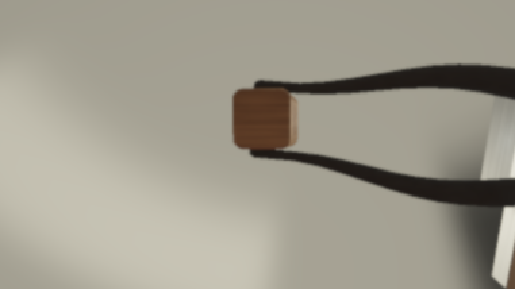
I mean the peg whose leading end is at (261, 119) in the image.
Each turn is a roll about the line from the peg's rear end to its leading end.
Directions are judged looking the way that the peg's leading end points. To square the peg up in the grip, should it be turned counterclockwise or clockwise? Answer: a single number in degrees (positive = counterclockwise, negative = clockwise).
5
